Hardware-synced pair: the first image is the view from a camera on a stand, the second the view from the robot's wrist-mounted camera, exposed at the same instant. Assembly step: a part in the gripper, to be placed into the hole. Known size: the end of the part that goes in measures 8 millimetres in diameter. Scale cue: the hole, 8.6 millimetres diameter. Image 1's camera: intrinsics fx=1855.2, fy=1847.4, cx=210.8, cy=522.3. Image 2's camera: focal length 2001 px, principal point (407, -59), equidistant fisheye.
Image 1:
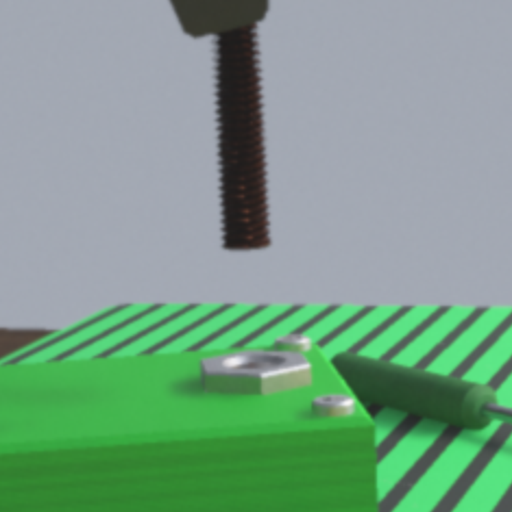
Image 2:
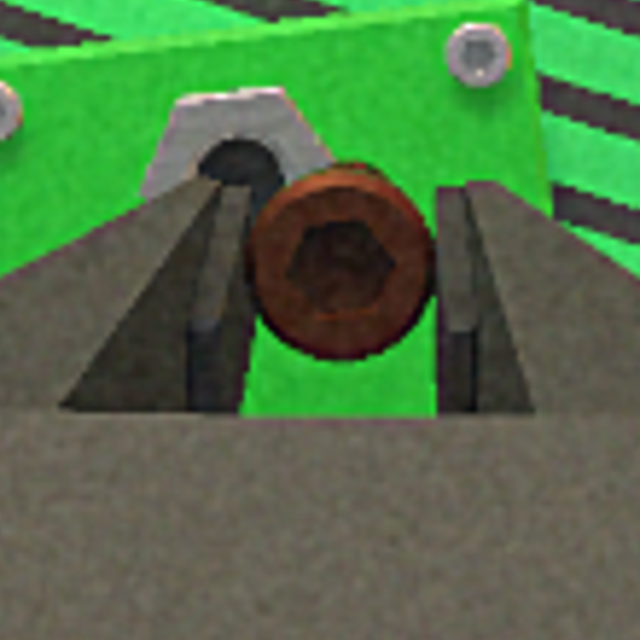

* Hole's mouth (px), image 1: (254, 361)
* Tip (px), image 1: (246, 246)
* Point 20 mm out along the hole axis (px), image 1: (247, 240)
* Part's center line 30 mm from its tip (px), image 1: (236, 48)
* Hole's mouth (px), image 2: (239, 182)
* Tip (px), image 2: (351, 205)
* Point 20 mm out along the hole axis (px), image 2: (221, 203)
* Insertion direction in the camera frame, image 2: [-0.01, 0.03, 1.00]
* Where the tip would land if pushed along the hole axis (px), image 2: (356, 184)
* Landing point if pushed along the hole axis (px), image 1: (253, 376)
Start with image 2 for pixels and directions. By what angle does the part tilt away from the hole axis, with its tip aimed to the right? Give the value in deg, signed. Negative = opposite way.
0
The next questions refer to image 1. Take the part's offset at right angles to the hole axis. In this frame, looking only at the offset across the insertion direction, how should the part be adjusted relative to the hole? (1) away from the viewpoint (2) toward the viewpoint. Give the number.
1
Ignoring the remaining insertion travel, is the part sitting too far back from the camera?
No.
